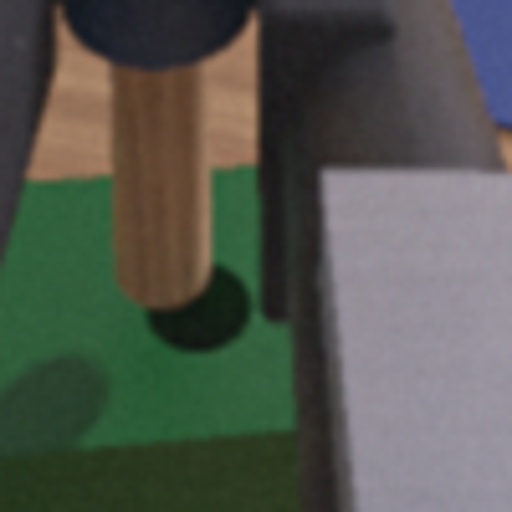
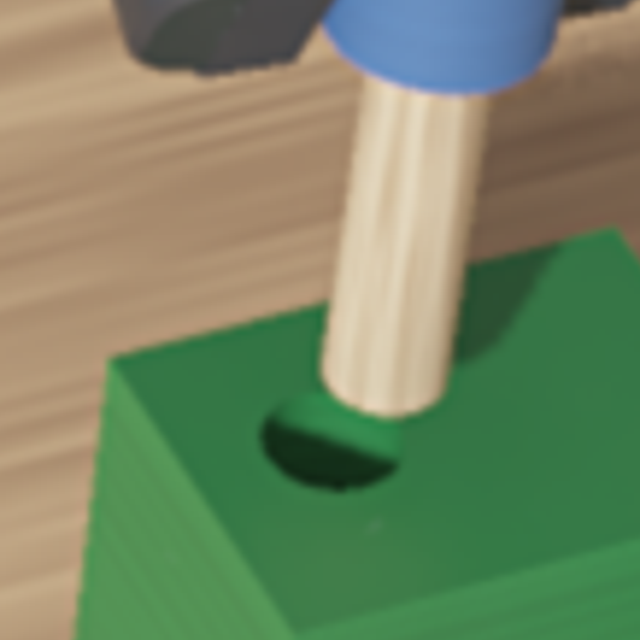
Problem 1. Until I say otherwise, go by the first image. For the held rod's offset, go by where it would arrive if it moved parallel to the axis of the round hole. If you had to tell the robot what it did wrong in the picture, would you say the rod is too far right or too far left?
I'd say it's too far left.
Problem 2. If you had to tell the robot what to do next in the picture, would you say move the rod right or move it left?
I'd say move it right.
